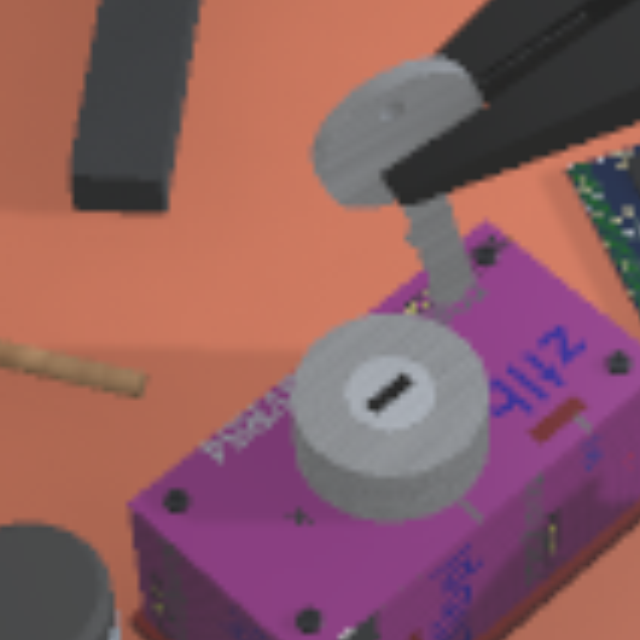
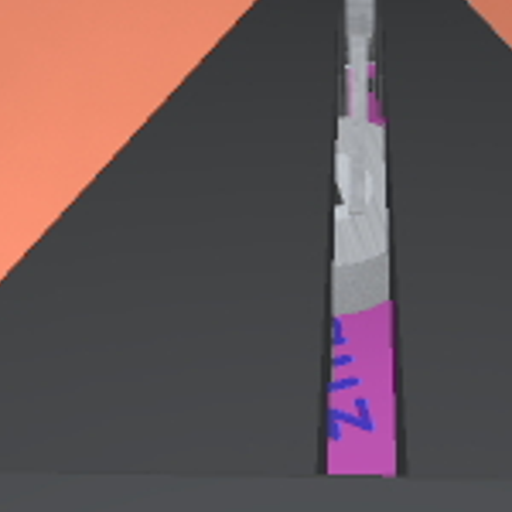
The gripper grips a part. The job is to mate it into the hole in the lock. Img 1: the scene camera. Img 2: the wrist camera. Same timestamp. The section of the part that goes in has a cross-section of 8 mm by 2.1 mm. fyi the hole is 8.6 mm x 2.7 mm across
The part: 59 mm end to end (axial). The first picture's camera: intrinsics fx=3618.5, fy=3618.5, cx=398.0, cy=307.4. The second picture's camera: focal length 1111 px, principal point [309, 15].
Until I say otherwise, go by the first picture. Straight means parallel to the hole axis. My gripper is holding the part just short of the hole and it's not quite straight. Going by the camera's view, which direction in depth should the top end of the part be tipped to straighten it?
Away from the camera
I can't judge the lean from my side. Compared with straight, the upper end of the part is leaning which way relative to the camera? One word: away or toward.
toward
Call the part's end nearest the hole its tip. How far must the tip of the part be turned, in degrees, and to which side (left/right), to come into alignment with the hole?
9.7 degrees, left
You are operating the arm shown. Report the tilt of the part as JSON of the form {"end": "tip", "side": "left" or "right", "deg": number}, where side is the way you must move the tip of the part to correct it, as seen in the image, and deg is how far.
{"end": "tip", "side": "left", "deg": 9.7}
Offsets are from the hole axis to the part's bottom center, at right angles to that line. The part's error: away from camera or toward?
Away from the camera.
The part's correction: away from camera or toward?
Toward the camera.
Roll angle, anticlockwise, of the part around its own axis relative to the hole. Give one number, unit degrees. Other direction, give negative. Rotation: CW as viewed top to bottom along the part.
-15.9
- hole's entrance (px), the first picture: [389, 393]
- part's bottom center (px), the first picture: [452, 297]
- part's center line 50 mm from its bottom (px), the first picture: [392, 116]
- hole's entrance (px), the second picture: [329, 186]
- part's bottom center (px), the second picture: [356, 209]
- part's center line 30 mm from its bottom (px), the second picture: [358, 33]
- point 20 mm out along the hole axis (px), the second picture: [326, 99]
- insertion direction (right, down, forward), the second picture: [0.03, 0.75, 0.67]
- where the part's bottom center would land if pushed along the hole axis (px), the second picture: [356, 256]
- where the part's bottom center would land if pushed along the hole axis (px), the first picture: [452, 339]
